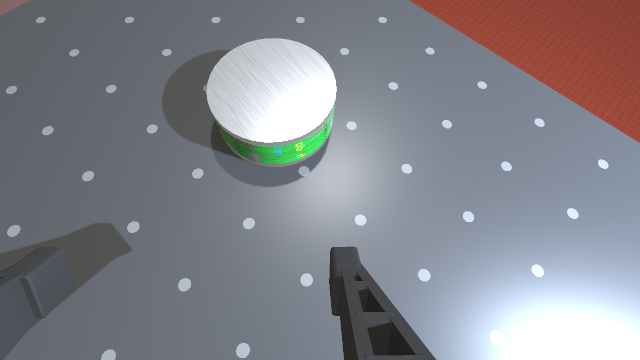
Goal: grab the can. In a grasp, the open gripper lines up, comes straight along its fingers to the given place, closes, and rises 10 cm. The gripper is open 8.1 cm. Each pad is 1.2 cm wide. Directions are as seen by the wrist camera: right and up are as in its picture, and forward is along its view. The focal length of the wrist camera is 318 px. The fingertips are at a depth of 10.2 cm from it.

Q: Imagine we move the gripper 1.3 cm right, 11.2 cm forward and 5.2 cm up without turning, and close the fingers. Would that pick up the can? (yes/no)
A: no
